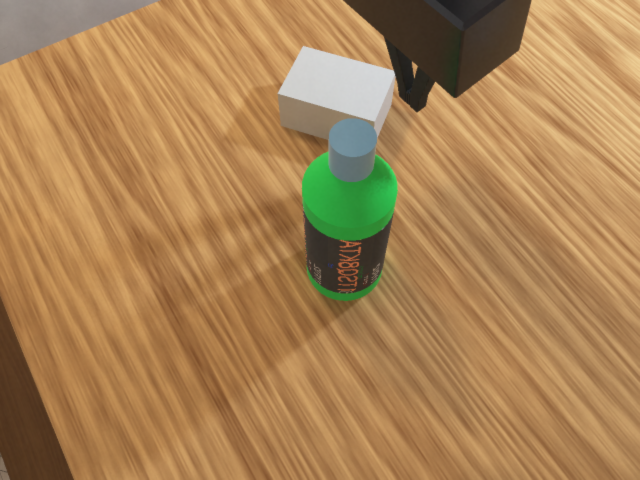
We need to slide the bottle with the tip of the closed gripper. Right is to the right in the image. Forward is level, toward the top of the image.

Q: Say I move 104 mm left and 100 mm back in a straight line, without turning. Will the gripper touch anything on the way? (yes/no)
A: yes
